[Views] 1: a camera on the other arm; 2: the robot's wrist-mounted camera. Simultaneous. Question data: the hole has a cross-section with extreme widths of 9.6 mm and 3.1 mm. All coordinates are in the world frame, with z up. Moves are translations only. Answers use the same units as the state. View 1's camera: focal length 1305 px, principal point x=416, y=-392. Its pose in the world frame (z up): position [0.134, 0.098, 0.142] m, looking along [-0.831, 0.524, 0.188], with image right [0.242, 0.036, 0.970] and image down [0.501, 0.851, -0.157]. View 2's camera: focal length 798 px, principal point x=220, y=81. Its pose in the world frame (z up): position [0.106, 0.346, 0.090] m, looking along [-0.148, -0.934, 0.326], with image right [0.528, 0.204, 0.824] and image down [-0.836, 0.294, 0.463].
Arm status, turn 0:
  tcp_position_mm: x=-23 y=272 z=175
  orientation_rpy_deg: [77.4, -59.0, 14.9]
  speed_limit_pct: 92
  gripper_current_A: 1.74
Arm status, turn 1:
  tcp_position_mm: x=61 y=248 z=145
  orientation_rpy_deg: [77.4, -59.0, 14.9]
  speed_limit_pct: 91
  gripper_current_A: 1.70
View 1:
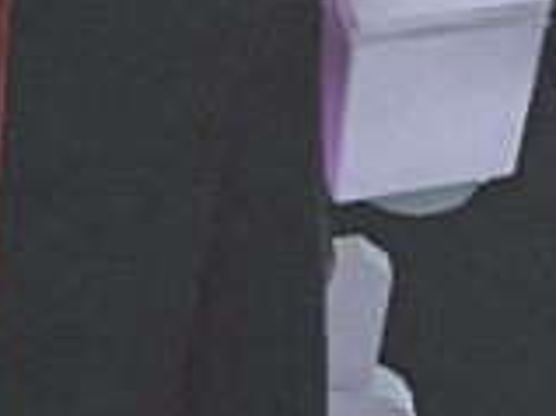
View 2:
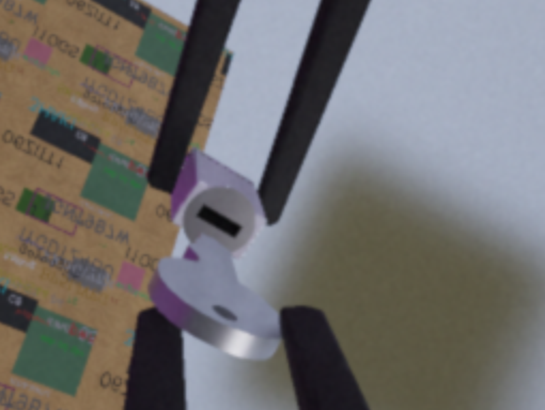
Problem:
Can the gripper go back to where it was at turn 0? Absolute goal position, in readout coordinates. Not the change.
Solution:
x=-23 y=272 z=175
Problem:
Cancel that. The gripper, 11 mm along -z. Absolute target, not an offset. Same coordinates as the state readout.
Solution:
x=61 y=248 z=134
